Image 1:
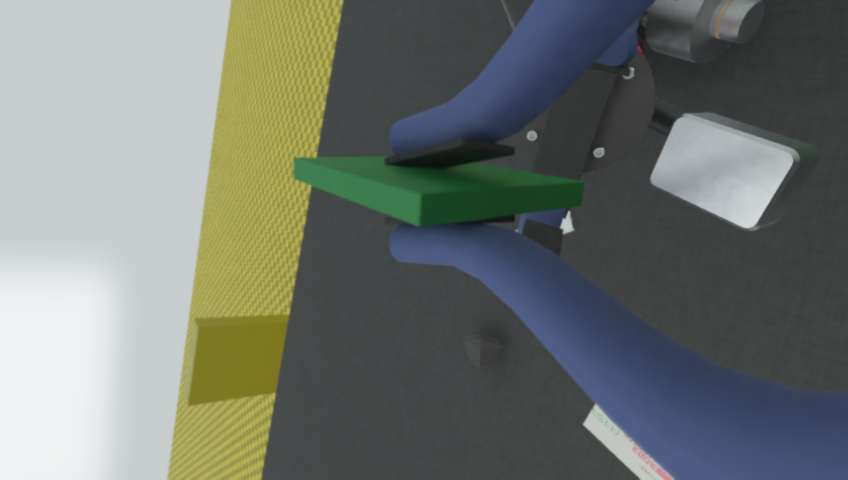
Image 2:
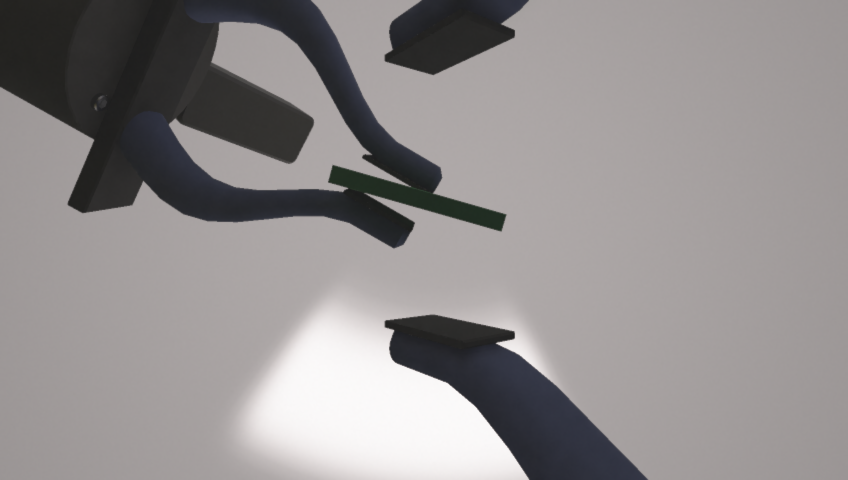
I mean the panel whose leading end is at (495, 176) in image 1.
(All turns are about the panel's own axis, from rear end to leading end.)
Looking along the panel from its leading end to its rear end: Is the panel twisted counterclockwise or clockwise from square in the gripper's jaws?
Counterclockwise
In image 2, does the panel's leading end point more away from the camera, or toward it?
Toward
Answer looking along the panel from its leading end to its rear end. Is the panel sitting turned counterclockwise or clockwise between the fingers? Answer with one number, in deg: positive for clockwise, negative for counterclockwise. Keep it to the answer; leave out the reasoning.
-14.3
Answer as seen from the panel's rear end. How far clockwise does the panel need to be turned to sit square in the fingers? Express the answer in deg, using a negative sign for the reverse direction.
-14.3
